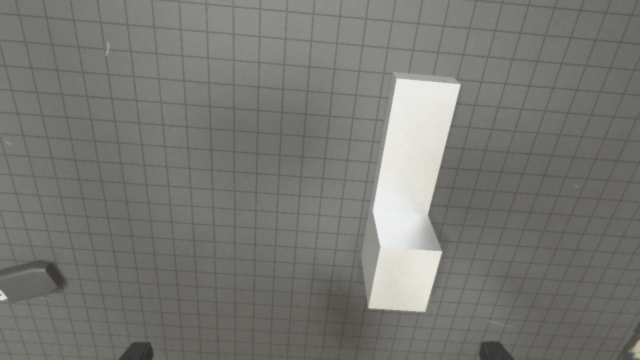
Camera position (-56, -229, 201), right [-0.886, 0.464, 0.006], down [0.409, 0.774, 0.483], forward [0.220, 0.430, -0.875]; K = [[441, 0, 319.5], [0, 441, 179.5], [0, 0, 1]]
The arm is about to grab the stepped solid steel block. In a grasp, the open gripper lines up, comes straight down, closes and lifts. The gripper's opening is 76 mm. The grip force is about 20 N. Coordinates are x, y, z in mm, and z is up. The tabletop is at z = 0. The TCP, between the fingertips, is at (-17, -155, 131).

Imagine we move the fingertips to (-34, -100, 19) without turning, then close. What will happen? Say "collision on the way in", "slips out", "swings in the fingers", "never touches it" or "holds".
holds

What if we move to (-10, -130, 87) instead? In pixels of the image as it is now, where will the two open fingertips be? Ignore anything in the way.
(223, 297) and (443, 296)

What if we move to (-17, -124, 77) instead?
(253, 280) and (458, 280)

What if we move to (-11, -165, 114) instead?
(131, 282) and (425, 282)
